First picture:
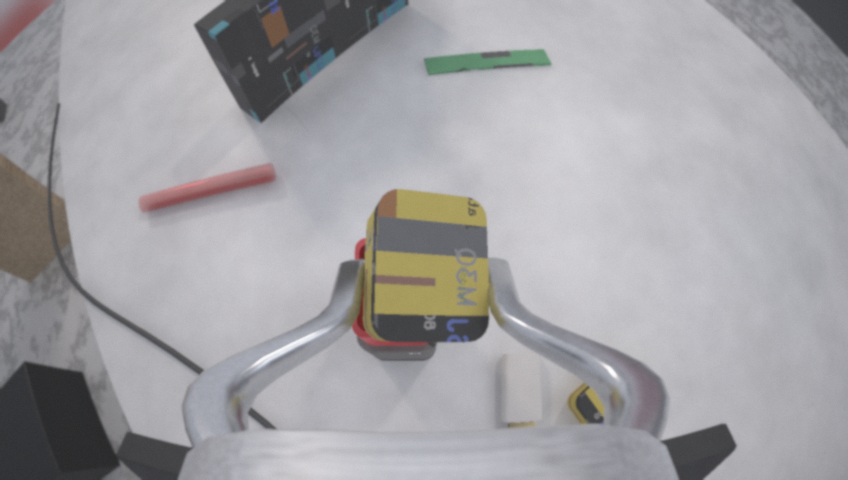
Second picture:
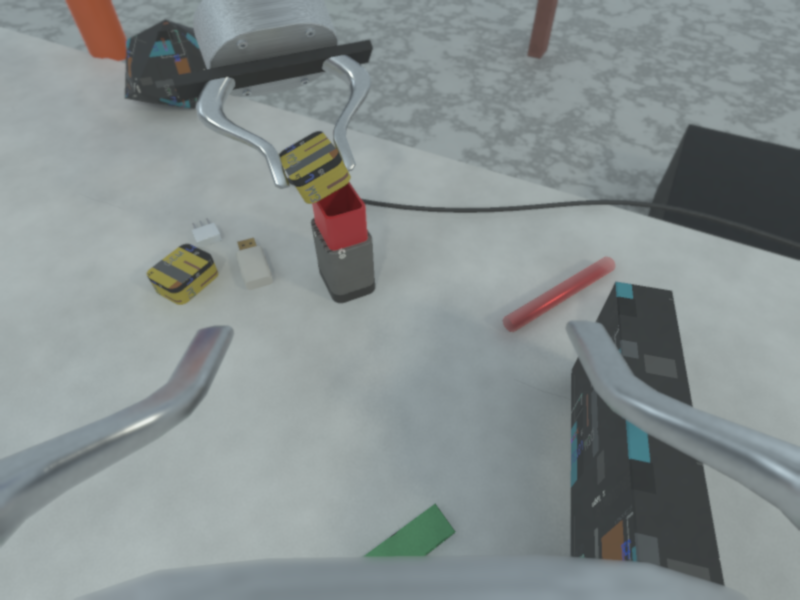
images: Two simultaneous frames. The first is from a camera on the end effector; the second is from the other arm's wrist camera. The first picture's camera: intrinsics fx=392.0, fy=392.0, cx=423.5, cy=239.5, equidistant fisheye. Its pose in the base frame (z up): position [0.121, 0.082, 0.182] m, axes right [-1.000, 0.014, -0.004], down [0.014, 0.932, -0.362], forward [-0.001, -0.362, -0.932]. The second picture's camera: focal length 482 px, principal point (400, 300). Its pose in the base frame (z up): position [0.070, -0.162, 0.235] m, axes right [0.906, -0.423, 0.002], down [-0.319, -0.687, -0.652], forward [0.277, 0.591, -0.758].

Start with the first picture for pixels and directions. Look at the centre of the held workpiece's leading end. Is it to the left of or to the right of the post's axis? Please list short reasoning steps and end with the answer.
Leading end at (415, 275), post at (391, 285)
Gap along the axis ≈ 14.5 mm
Pushed straight on, it lands at (416, 288)
Its miss has a component of 24.4 px to the right
Scale that way ≈ 3.29 px/mm
Offset = 24.4 / 3.29 = 7.4 mm
So: right
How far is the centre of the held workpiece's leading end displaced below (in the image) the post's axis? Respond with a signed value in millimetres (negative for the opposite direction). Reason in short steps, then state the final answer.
Leading end at (415, 275), post at (391, 285)
Gap along the axis ≈ 14.5 mm
Pushed straight on, it lands at (416, 288)
Its miss has a component of 2.4 px toward the bottom of the picture
Scale that way ≈ 3.19 px/mm
Offset = 2.4 / 3.19 = 0.8 mm
So: 0.8
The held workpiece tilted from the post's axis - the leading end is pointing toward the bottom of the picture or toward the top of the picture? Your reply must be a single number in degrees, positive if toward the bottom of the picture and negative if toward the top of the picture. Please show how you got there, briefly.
Leading end at (415, 275)
10 mm back along its center line: (426, 269)
If it were straight, that would be at (413, 263)
The difference has a component of 4.9 px toward the bottom of the picture
At about 3.92 px/mm, that's 4.9 / 3.92 = 1.3 mm
Its top leans asin(1.3 / 10) = 7° that way, so its leading end points toward the top of the picture
So: -7
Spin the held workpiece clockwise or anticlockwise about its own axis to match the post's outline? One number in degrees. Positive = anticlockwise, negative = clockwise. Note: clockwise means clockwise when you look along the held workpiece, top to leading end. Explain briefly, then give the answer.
Across its leading end, its midline runs from (414, 341) to (415, 212)
Matched to the post, that would run from (414, 341) to (415, 212)
So it's rolled about 0°
So: 0
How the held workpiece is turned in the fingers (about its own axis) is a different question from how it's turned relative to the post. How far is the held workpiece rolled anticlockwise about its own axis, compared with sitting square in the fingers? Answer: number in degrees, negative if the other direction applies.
-1
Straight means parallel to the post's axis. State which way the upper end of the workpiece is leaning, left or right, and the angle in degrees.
Right, 18 degrees
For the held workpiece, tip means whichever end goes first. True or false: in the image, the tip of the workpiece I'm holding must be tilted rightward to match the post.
True
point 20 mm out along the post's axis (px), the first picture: (385, 266)
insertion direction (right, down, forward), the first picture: [0.00, 0.36, 0.93]
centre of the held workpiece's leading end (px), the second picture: (321, 178)
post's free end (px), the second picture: (337, 198)
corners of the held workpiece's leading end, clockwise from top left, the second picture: (290, 177), (332, 153), (354, 180), (307, 207)
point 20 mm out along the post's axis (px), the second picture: (333, 167)
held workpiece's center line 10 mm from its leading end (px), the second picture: (312, 163)
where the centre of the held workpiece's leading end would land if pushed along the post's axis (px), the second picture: (324, 200)
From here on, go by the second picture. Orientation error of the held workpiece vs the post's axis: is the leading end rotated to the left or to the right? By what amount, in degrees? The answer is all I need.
right, 19 degrees
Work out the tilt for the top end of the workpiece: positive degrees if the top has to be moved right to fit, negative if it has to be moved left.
+19°
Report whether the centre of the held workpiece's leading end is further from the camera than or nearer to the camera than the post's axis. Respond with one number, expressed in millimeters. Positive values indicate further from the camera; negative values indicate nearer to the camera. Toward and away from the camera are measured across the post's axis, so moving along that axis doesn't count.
-1.1
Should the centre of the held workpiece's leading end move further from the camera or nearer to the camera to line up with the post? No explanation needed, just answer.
further
